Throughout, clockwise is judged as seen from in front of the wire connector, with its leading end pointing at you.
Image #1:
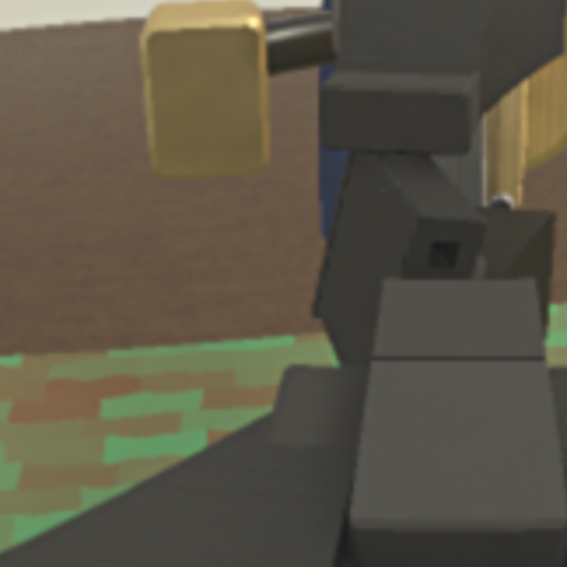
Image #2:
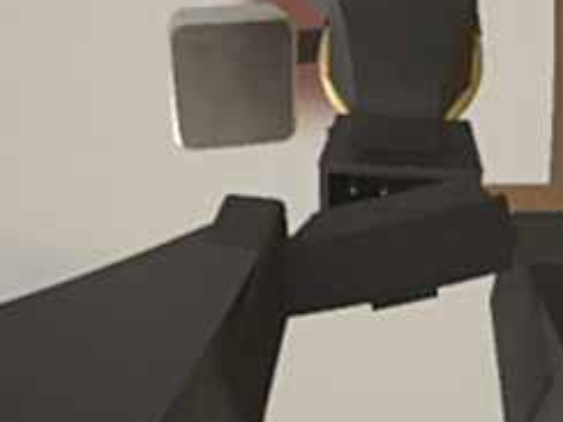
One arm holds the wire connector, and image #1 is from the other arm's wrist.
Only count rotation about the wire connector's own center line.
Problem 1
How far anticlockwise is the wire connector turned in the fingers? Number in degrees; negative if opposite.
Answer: -17
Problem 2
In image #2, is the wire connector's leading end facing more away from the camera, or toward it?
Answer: away
